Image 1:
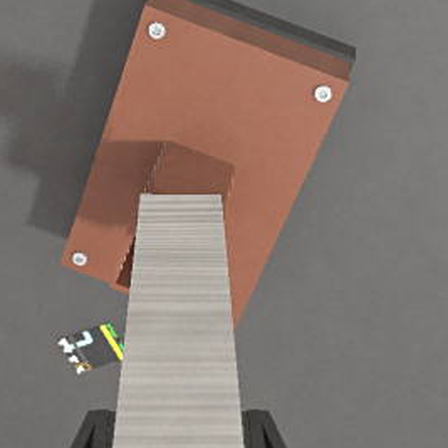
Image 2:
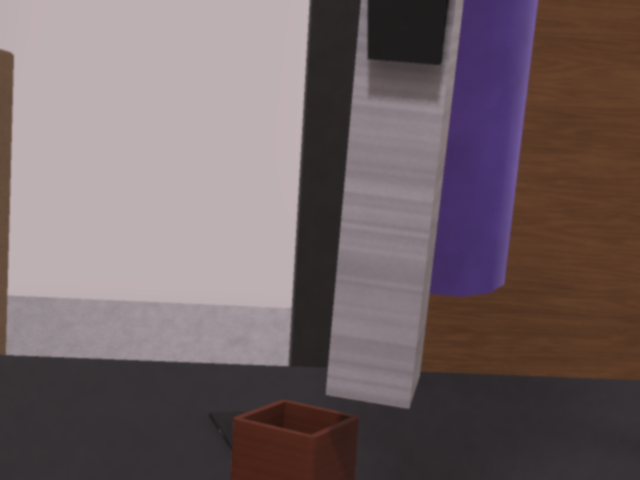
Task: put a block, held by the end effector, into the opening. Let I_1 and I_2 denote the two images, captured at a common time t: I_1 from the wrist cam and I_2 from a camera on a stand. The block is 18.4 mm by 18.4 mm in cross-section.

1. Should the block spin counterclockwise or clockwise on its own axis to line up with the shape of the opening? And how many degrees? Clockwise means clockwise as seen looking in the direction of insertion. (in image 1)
19 degrees clockwise
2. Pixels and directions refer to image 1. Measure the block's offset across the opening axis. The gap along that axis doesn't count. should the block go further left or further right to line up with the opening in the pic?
further left
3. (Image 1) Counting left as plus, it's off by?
-2 mm
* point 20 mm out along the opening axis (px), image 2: (302,334)
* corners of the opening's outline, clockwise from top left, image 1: (137,225), (208,252), (184,309), (115,283)
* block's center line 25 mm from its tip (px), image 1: (180,285)
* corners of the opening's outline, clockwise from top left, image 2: (241,418), (285,401), (352,416), (311,434)
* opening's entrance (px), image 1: (161,268)
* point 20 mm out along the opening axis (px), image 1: (145,314)
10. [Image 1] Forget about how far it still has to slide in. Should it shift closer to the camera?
No
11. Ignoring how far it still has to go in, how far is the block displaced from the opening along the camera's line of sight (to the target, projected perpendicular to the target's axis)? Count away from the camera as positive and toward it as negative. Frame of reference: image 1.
-20 mm
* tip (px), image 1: (180,229)
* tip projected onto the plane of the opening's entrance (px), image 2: (370,435)
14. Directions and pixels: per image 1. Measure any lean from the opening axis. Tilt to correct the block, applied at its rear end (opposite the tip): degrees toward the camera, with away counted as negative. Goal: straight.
-6°
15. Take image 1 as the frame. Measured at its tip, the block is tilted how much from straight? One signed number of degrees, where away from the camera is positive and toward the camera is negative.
+6°
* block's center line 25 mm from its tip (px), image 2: (384,281)
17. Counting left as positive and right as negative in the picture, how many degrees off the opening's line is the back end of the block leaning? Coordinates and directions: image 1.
-8°
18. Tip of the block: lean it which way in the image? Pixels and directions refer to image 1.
Right
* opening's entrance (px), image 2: (297,417)
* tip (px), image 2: (373,386)
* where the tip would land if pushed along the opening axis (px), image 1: (188,206)
